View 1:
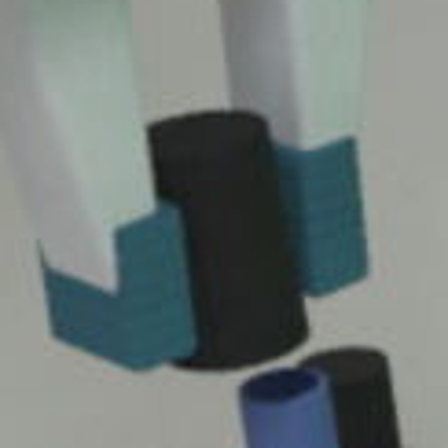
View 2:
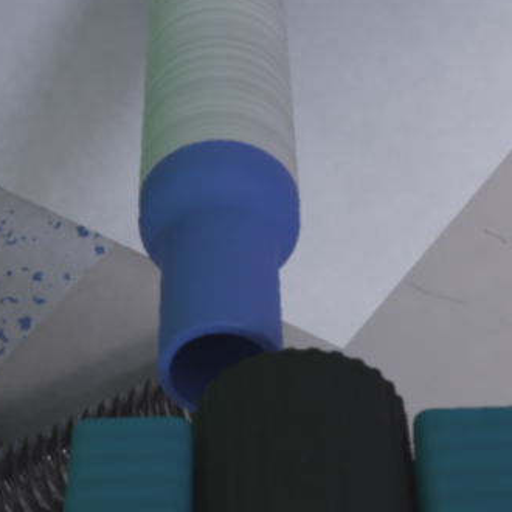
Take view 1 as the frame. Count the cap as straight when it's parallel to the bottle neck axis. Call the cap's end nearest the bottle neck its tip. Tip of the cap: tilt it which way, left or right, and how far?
2° to the left
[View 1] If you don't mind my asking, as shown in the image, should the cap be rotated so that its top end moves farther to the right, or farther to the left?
Its top end should move 2° farther to the right.
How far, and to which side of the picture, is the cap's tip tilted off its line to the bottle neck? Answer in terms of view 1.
2° to the right
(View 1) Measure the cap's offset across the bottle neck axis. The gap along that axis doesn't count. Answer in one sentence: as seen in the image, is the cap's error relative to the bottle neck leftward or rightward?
Its error is leftward.
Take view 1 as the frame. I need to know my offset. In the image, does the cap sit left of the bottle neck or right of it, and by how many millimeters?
Left of it, 4.5 mm
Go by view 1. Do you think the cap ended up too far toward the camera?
Yes
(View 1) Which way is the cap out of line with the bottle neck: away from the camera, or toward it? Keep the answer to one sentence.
It is out of line toward the camera.
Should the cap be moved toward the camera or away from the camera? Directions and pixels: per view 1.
away from the camera
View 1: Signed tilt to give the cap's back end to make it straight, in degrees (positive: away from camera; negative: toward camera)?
-3°
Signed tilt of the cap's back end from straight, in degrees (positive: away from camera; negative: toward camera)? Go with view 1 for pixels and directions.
+3°
